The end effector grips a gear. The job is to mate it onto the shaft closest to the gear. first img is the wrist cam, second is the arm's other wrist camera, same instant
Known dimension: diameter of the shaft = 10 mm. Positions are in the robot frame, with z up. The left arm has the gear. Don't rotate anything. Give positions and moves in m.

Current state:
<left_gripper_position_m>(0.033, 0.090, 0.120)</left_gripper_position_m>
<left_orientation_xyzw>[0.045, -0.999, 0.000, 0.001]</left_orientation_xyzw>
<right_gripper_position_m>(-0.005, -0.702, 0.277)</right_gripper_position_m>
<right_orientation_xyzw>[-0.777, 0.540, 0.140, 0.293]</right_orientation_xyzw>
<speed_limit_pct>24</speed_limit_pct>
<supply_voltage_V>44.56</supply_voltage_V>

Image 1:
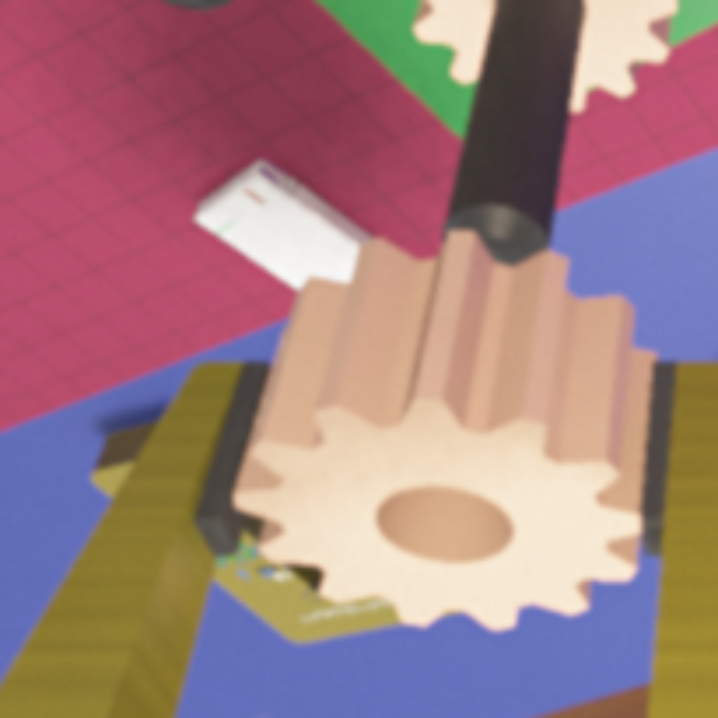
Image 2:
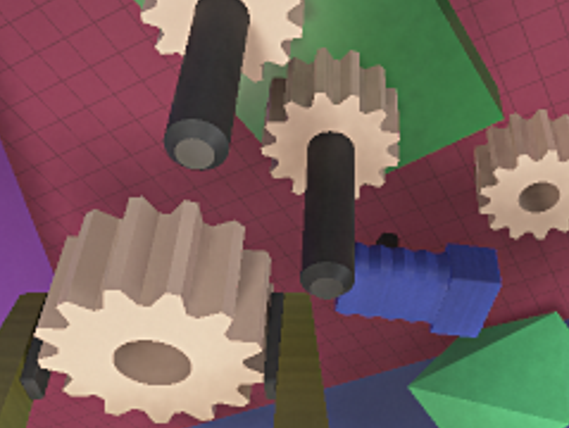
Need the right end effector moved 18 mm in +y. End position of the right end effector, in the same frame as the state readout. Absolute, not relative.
(-0.005, -0.684, 0.277)
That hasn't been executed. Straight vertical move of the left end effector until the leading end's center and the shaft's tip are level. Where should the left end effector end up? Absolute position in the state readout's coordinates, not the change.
(0.033, 0.090, 0.102)
